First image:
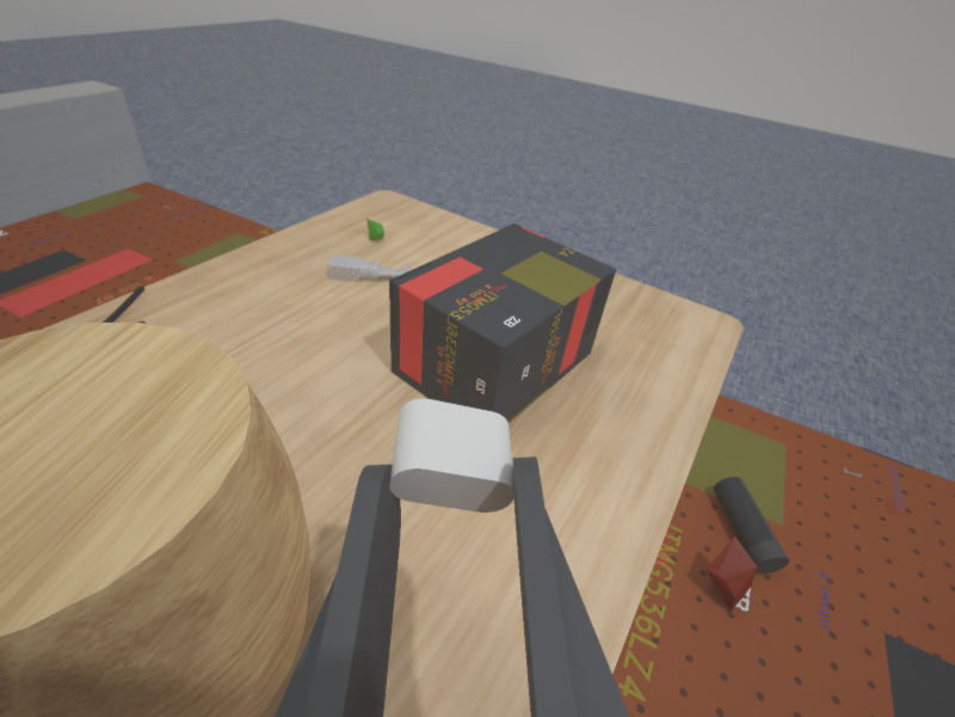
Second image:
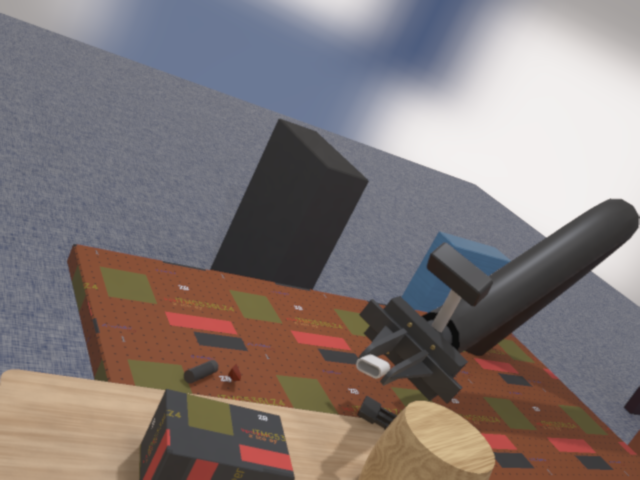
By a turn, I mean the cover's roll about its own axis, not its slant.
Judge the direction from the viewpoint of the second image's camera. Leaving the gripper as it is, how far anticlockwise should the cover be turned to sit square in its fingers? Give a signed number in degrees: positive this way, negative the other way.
-21
